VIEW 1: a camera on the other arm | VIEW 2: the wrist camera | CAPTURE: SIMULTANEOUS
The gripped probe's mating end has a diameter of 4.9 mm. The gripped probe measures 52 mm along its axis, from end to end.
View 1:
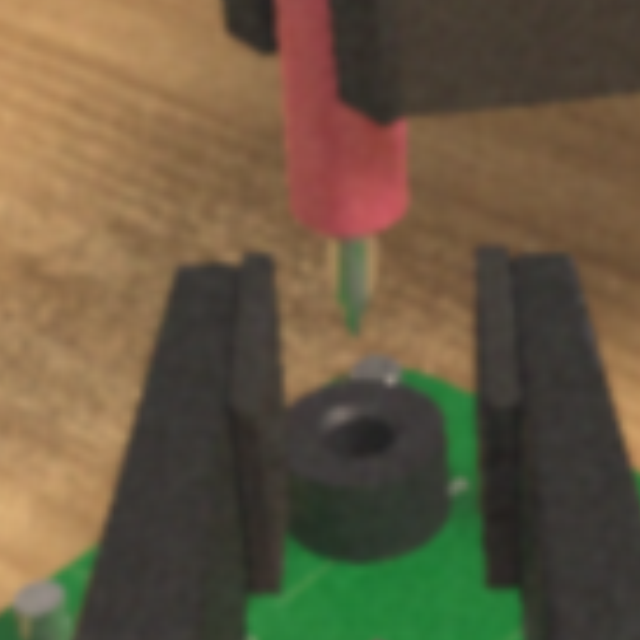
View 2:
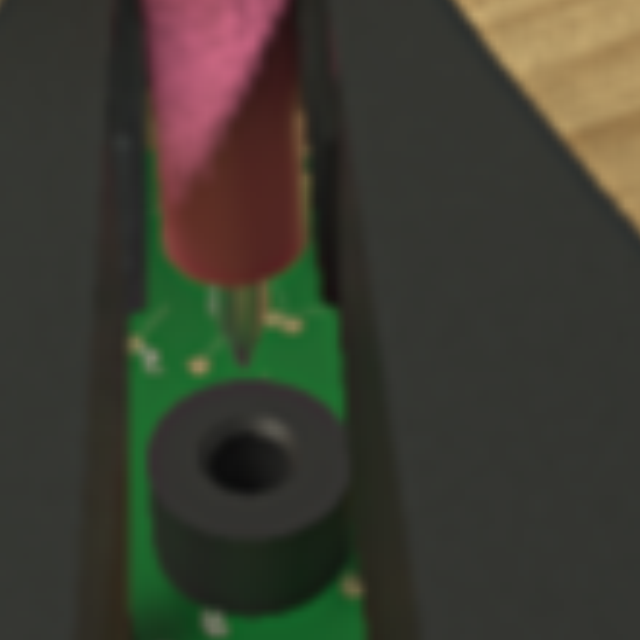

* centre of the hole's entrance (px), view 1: (359, 430)
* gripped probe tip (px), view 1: (354, 337)
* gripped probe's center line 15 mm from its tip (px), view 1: (348, 208)
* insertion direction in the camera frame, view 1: [0.07, 0.81, 0.59]
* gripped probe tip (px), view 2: (243, 366)
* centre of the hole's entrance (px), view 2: (248, 454)
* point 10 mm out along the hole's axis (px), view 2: (245, 374)
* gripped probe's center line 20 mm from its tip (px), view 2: (232, 194)
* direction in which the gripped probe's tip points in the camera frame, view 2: [0.08, 0.80, 0.60]
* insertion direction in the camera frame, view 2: [0.06, 0.83, 0.56]
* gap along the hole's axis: 11.5 mm
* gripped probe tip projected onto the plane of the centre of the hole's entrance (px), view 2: (247, 459)
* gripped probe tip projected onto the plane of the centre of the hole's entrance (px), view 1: (364, 428)
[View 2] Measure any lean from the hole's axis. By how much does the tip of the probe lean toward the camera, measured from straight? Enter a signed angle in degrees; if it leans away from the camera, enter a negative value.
-2.7°
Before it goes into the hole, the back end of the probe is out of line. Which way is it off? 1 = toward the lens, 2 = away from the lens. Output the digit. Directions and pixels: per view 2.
1
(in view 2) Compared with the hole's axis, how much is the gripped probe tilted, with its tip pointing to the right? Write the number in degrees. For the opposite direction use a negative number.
1.1
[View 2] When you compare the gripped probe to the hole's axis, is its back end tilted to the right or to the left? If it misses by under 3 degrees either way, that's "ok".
ok
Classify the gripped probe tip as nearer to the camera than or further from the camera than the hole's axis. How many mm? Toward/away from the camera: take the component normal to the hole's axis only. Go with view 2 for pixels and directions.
nearer, 0.5 mm
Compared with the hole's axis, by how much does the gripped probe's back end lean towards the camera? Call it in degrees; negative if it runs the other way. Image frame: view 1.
-0.5
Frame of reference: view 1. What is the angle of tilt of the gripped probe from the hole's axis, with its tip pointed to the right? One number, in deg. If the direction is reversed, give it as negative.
-2.9
